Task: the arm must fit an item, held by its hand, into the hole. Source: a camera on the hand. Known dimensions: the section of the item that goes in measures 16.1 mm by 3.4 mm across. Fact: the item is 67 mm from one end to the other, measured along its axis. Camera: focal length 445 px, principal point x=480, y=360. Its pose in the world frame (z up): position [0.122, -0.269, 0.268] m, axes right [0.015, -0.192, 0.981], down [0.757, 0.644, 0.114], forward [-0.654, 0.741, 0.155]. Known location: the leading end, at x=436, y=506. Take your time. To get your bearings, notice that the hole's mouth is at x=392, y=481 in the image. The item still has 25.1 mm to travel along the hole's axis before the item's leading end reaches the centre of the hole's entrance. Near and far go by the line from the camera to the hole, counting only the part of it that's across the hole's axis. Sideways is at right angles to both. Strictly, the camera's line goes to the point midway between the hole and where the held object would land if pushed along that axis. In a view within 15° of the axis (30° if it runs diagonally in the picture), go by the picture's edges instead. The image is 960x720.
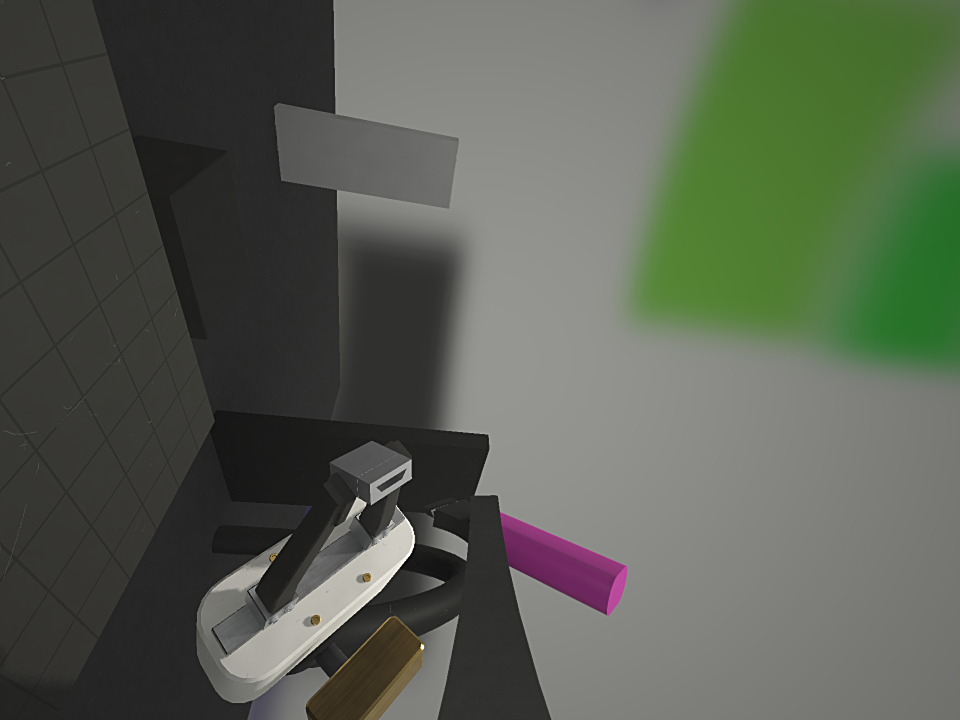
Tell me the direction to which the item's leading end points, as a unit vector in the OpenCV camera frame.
[-0.81, -0.17, 0.56]

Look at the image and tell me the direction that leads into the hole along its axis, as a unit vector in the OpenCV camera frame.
[-0.81, -0.22, 0.54]

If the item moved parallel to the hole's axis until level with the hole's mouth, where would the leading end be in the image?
x=387, y=480

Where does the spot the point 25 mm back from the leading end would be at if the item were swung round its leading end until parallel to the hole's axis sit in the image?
x=493, y=536

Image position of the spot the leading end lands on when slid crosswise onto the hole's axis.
x=440, y=506

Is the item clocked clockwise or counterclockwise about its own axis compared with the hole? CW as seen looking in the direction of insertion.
clockwise

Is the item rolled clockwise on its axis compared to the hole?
yes

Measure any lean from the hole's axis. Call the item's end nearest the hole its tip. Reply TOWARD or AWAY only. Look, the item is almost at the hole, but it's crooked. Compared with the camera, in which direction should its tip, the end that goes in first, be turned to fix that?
TOWARD

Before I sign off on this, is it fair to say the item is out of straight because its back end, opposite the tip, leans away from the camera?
No

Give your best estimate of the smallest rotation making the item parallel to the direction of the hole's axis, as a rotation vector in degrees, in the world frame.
[-2, 1, 2]

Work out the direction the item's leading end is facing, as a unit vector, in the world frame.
[-0.50, 0.46, -0.73]

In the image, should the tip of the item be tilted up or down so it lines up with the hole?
up

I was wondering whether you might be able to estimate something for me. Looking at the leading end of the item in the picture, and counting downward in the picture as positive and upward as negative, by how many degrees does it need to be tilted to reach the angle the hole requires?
-2°

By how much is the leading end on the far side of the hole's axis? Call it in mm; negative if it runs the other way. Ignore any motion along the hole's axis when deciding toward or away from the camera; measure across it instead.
-3

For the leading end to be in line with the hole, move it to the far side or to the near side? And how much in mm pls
3 mm to the far side
